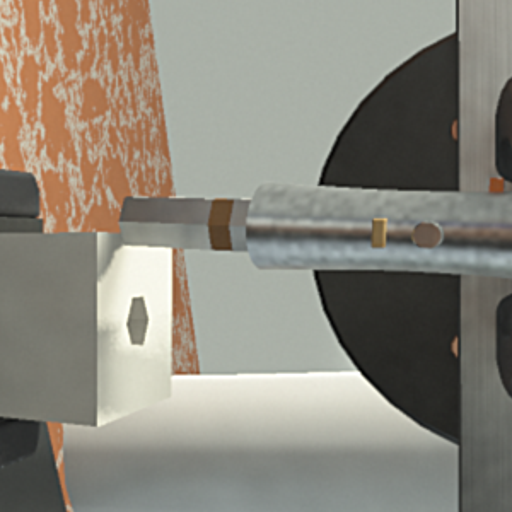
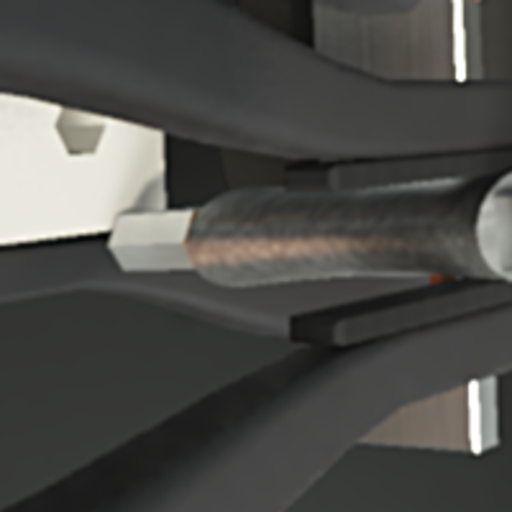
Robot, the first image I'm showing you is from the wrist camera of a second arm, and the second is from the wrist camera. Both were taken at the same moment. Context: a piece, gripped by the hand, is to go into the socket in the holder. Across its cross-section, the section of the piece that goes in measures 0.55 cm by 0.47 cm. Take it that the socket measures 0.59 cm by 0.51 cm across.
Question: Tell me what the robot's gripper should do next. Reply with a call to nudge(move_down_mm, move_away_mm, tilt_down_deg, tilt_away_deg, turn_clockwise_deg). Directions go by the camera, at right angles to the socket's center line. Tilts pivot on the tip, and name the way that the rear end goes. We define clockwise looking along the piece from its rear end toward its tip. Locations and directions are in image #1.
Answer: nudge(10.0, 4.7, -2, -2, 3)
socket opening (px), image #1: [137, 321]
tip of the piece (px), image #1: [128, 220]
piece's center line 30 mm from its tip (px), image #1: [466, 233]
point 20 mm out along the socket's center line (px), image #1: [339, 331]
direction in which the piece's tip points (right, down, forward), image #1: [-0.89, -0.04, 0.45]
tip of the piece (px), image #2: [131, 241]
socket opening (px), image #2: [81, 125]
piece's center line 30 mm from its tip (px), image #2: [414, 228]
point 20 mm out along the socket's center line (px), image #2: [268, 116]
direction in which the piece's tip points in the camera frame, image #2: [-0.87, 0.08, 0.49]
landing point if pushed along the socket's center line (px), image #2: [124, 240]
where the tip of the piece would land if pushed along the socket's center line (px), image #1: [120, 220]
